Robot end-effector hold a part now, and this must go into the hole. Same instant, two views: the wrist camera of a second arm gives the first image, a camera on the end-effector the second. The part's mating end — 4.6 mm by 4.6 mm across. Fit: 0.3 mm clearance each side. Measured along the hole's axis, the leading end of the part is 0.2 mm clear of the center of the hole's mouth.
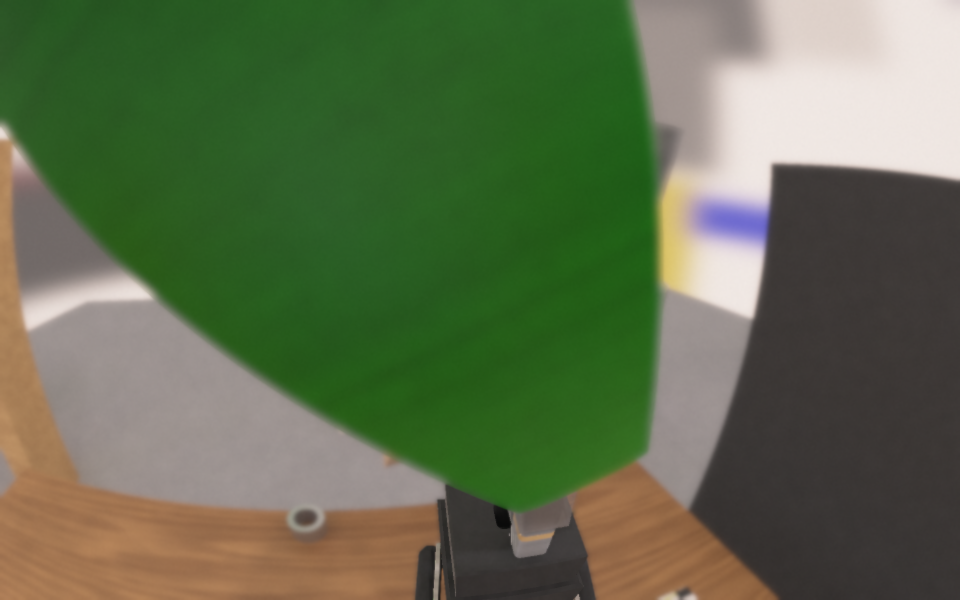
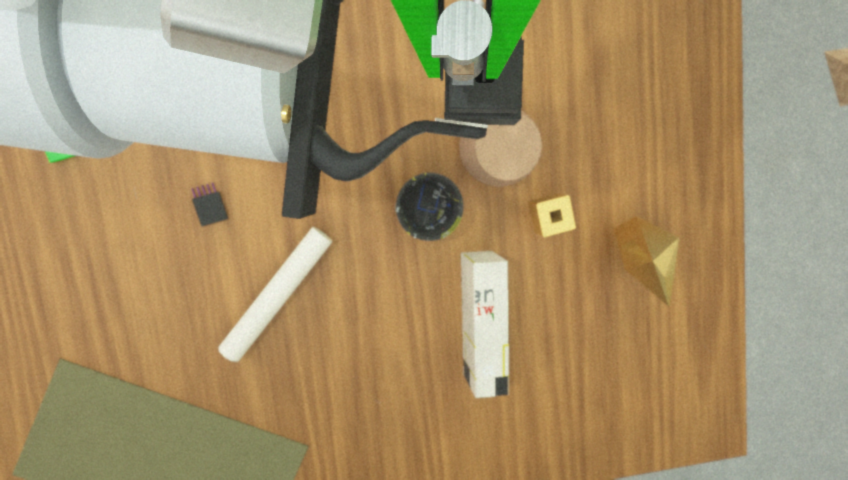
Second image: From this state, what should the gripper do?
Move the part 5.7 mm right and 1.0 mm up in the image. Then guide it straight in.
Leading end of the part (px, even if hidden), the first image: x=527, y=544
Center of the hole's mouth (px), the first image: x=511, y=513
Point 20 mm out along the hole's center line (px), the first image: x=529, y=420
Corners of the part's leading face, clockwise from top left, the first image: x=510, y=534, x=537, y=530, x=544, y=553, x=516, y=558
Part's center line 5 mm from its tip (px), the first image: x=532, y=527
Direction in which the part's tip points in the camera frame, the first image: [-0.04, 0.90, 0.44]
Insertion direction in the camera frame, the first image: [-0.04, 0.89, 0.44]
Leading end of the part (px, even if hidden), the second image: x=463, y=76
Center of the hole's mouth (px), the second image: x=485, y=72
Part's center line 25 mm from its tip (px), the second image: x=463, y=58
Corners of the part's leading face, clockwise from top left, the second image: x=455, y=69, x=470, y=69, x=470, y=84, x=455, y=84
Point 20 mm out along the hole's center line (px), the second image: x=488, y=58
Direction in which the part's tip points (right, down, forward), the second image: [0.06, -0.11, 0.99]
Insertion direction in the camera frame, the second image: [0.07, -0.11, 0.99]
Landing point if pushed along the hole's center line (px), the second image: x=463, y=76
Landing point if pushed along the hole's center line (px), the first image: x=527, y=544
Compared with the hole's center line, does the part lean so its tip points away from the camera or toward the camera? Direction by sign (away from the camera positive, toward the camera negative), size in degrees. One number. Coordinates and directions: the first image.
0
